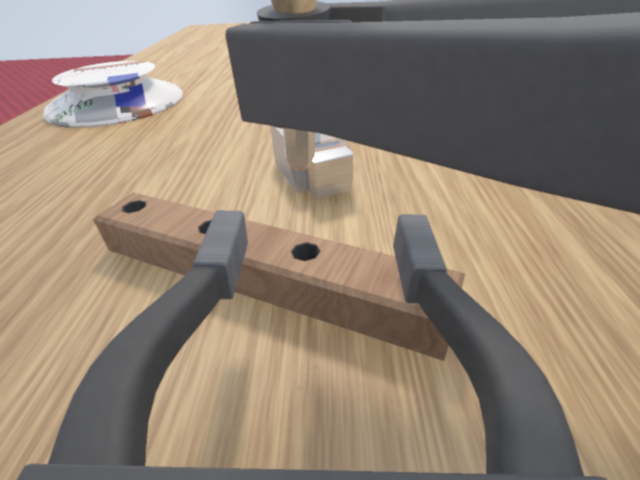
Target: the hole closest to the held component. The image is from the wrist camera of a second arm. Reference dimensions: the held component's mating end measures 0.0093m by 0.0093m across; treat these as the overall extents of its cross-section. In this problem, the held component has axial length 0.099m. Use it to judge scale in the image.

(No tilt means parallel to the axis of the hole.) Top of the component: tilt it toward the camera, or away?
Away
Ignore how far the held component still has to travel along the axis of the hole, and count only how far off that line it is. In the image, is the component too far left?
No
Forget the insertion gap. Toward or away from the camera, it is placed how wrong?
Too far away from the camera
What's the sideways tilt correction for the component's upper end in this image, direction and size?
Left, 2°
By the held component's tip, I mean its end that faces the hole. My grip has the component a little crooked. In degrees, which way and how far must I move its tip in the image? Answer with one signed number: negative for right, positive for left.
-2°
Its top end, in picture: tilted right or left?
right
